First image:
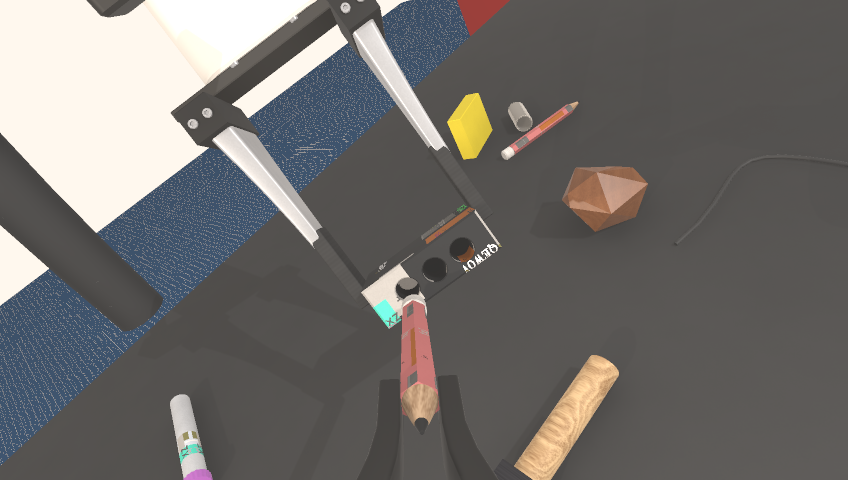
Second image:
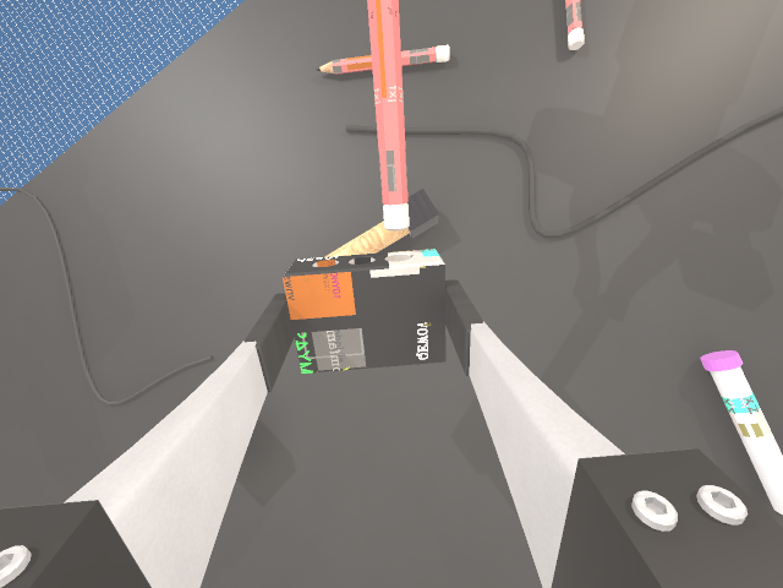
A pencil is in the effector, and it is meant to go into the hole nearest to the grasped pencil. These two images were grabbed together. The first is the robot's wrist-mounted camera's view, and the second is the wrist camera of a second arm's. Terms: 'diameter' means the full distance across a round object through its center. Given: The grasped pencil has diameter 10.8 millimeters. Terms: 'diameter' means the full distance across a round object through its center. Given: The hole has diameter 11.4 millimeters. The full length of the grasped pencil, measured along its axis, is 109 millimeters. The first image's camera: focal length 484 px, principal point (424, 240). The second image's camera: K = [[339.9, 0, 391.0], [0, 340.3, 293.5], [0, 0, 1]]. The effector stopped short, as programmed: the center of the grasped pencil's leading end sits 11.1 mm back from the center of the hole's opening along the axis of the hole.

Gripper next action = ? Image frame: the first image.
Shift the pencil 3 mm left and 5 mm toward the top of the picture. Then slide it straight in.
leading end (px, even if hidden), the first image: (413, 305)
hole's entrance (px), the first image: (407, 289)
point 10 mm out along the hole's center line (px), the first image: (407, 294)
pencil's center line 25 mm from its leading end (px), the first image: (414, 322)
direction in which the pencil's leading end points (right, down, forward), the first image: [-0.04, -0.12, 0.99]
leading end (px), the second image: (397, 228)
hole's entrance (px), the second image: (397, 257)
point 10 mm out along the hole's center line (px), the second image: (396, 234)
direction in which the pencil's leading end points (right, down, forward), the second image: [0.07, 0.92, 0.38]
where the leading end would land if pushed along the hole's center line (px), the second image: (398, 253)
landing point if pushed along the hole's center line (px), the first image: (413, 299)
